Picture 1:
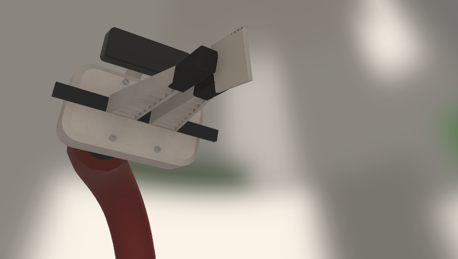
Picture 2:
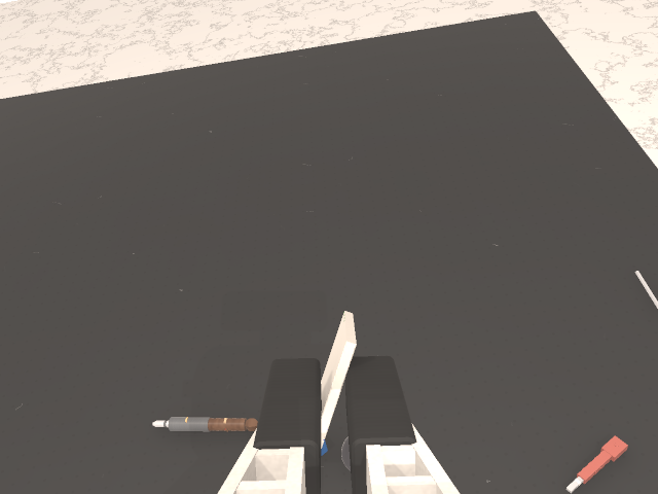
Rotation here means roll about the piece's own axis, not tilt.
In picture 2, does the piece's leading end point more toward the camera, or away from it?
Away
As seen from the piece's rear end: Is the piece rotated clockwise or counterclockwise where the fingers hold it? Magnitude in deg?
Clockwise, 19.7°
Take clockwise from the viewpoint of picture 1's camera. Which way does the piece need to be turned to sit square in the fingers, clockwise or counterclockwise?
Clockwise
